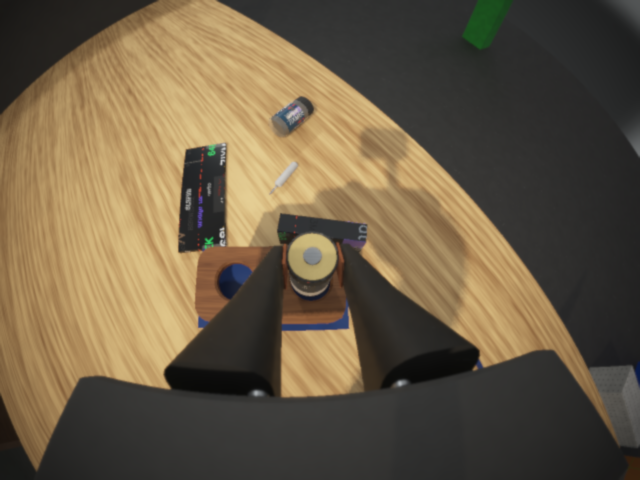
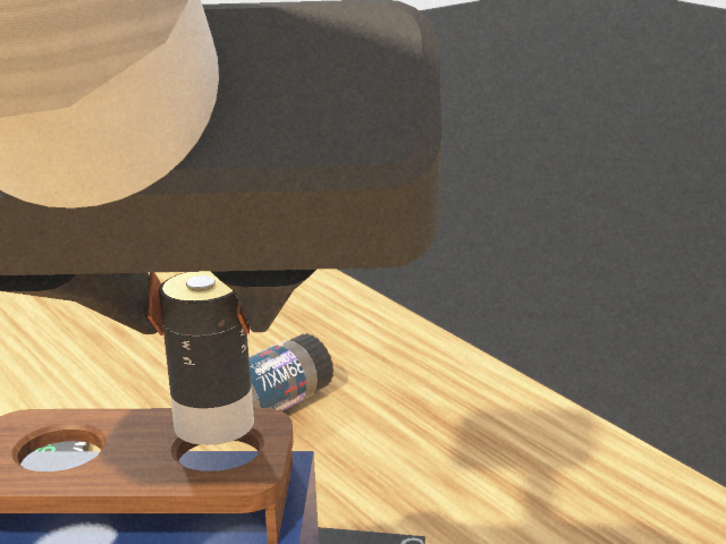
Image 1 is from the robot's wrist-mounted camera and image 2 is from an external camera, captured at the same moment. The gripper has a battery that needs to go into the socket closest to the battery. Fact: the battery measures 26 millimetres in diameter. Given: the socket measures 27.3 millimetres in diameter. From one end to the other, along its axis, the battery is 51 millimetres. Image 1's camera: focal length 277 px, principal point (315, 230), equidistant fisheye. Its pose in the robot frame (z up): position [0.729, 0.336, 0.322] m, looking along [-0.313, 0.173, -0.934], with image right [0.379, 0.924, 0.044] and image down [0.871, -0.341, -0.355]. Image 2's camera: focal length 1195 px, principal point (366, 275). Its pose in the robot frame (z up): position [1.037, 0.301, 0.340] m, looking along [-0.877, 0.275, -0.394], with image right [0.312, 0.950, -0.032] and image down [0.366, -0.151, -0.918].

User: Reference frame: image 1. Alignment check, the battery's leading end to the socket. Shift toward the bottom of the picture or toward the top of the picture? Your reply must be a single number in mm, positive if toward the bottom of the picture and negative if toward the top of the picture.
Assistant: 1.7
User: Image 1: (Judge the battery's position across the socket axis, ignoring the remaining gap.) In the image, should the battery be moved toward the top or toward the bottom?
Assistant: Bottom
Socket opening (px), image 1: (311, 280)
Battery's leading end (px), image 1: (309, 276)
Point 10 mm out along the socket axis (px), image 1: (311, 278)
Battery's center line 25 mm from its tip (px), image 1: (311, 267)
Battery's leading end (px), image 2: (214, 425)
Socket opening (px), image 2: (217, 445)
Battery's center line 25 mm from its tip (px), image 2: (207, 356)
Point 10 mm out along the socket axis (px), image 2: (215, 419)
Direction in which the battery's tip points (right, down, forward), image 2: [0.03, 0.92, 0.39]
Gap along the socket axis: 6.8 mm
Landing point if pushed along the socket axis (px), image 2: (215, 443)
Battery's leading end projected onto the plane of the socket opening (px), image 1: (309, 278)
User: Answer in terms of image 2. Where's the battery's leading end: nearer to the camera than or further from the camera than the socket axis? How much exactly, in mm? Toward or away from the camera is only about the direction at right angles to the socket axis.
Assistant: 1.9 mm further
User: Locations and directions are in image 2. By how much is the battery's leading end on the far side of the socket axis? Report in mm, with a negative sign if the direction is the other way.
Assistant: 1.9
